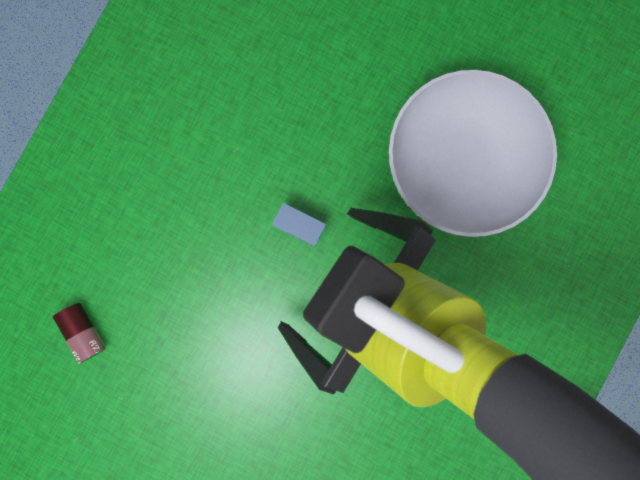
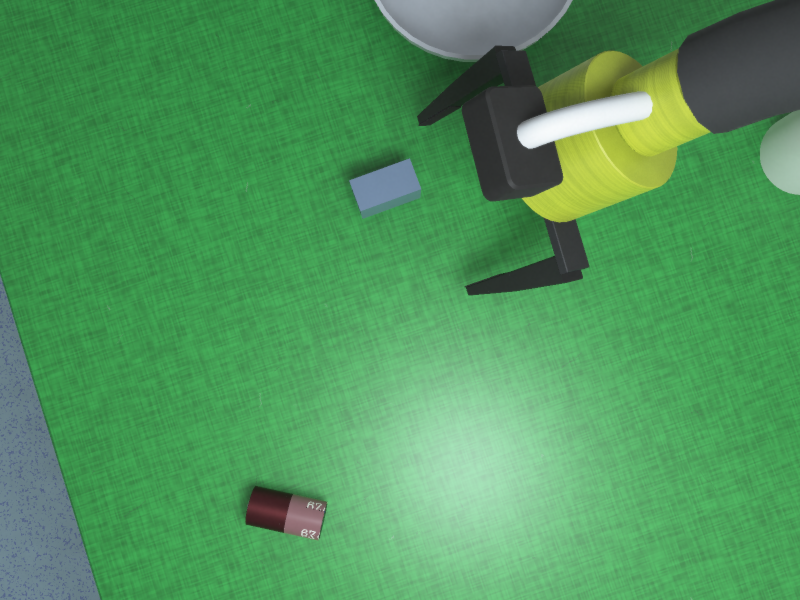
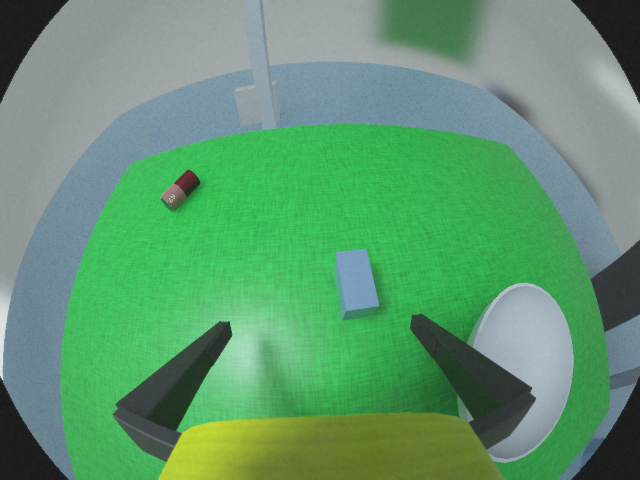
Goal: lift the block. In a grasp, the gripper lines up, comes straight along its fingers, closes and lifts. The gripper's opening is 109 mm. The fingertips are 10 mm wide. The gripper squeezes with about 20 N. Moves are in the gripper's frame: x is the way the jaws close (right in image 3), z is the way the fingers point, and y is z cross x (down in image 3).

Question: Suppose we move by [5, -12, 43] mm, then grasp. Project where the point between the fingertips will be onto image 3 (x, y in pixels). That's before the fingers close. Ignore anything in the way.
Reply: [326, 285]

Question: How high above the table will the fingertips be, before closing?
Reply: 15 mm

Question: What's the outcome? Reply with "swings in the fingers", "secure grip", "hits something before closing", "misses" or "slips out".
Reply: secure grip
